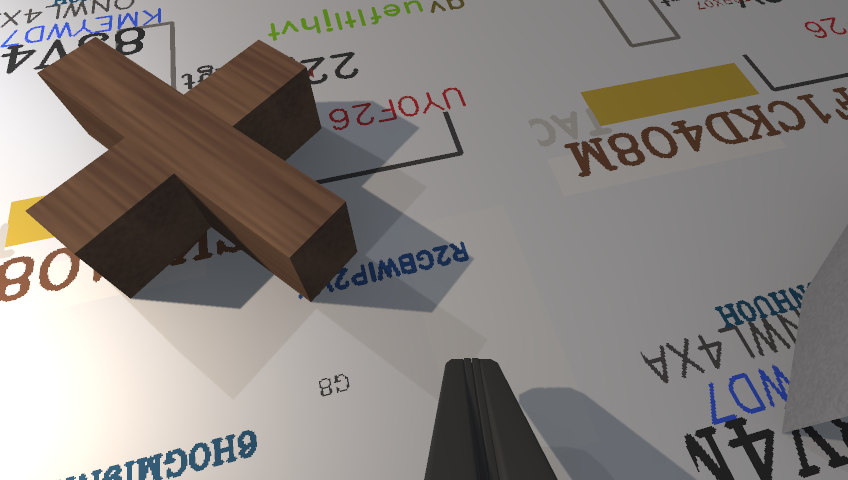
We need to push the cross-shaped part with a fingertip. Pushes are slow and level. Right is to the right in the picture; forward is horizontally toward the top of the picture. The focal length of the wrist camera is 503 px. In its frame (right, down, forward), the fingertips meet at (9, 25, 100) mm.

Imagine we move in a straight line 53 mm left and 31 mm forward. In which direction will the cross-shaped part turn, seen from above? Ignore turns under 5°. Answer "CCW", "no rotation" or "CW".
CW

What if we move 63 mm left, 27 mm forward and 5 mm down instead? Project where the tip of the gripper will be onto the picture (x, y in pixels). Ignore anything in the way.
(194, 257)

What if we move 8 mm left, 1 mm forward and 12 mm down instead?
(429, 375)

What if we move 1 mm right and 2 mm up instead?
(479, 362)
